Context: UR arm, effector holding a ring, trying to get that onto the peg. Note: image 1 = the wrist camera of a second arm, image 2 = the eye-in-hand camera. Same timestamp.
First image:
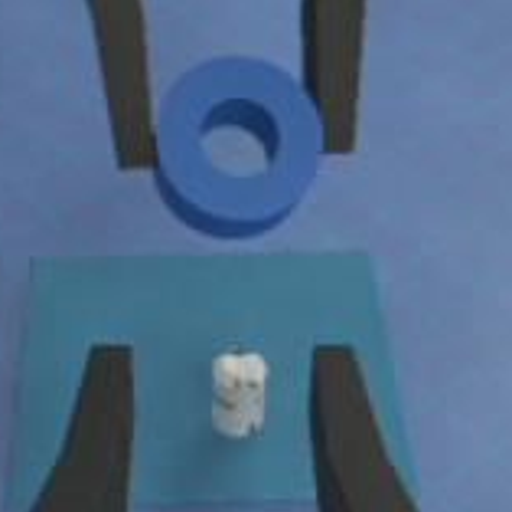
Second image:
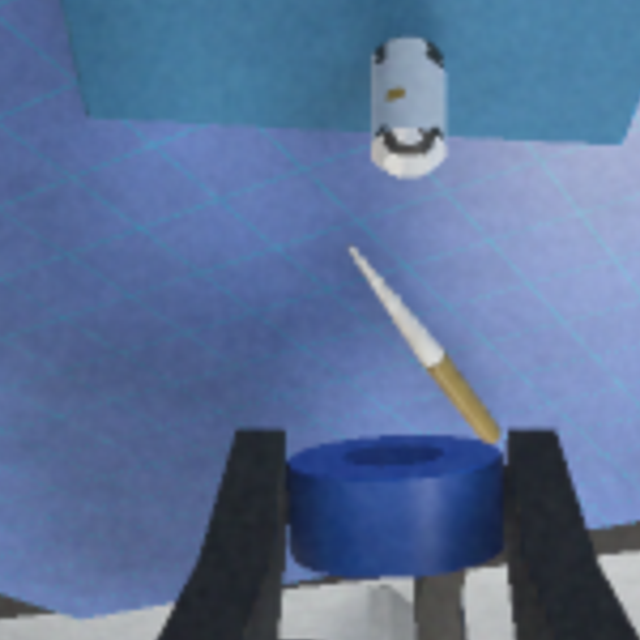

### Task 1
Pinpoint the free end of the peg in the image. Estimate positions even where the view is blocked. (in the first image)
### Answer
(239, 362)

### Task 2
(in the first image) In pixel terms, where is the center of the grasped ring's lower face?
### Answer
(229, 162)

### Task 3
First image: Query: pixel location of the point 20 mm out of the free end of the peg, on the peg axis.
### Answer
(242, 287)

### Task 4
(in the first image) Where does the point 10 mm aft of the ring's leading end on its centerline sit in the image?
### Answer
(238, 141)

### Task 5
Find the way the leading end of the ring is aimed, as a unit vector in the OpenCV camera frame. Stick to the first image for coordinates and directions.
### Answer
[-0.12, 0.10, 0.99]

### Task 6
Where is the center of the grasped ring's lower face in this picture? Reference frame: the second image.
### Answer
(393, 455)

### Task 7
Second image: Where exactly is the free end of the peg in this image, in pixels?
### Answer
(408, 163)

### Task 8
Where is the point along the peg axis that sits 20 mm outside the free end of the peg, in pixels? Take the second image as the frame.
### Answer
(409, 292)

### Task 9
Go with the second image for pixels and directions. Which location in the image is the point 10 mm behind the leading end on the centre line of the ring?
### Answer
(397, 534)

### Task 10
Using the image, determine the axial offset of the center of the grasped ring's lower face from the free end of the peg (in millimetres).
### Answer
44.8

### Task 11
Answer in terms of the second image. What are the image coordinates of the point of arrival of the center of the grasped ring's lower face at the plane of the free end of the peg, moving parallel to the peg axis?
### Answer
(392, 145)

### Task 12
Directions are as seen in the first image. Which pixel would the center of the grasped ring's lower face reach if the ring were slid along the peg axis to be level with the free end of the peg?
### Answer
(225, 348)

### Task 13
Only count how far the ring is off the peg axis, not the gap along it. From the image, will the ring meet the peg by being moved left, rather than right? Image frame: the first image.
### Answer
No

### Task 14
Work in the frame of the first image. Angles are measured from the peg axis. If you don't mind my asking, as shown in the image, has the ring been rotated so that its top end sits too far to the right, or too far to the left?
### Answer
Its top end sits 8.0° too far to the right.

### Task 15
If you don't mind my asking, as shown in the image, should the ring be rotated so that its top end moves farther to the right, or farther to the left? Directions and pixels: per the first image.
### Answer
Its top end should move 8.0° farther to the left.

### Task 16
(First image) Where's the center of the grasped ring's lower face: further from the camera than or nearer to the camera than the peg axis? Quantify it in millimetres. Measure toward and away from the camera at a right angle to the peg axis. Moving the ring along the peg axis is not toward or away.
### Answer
3.5 mm further

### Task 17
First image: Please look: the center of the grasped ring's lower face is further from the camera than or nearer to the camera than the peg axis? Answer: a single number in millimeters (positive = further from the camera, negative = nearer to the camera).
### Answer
3.5

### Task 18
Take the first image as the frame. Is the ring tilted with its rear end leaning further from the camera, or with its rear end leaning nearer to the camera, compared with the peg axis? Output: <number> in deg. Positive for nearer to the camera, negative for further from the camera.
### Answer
33.7

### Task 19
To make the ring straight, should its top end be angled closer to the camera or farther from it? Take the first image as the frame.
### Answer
It should be angled farther from the camera.

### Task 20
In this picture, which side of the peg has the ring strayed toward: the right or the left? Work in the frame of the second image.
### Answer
It has strayed toward the left.

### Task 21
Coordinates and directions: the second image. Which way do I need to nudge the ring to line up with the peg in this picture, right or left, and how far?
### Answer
Right, 2.1 mm
